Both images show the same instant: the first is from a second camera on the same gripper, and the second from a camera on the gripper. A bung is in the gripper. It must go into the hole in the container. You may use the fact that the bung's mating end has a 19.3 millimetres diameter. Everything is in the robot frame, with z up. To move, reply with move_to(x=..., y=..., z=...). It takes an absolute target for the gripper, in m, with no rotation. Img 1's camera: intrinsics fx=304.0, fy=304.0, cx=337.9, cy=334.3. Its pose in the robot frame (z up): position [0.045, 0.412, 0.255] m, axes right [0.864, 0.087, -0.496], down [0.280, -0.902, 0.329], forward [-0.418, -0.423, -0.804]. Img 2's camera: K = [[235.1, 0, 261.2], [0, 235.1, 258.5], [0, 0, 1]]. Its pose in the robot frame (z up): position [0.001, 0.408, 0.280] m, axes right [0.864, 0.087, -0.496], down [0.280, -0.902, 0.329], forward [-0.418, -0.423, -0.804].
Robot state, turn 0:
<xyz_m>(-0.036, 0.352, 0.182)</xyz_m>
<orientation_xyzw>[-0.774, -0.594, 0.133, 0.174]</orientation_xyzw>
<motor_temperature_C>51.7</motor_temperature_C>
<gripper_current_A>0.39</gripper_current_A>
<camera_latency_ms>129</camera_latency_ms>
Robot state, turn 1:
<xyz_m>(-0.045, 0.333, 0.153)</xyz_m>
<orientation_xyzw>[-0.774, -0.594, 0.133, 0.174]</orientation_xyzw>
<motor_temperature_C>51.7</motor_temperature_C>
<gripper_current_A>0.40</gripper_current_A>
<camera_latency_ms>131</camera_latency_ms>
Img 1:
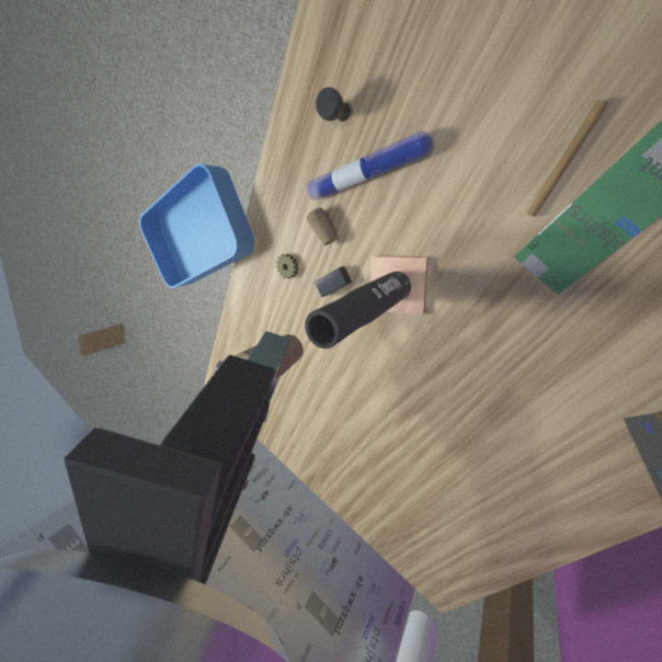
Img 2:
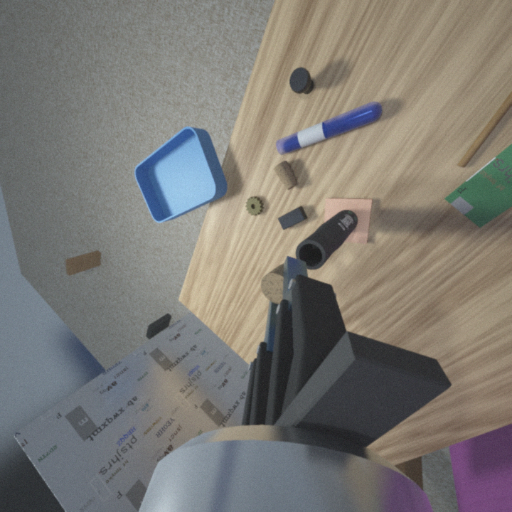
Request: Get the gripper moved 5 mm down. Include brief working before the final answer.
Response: Now at (-0.045, 0.333, 0.153)
Move by (0.000, 0.000, -0.005)
x: -0.045 + 0.000 = -0.045
y: 0.333 + 0.000 = 0.333
z: 0.153 - 0.005 = 0.148
Answer: move_to(x=-0.045, y=0.333, z=0.148)
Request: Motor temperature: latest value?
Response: 51.7 C
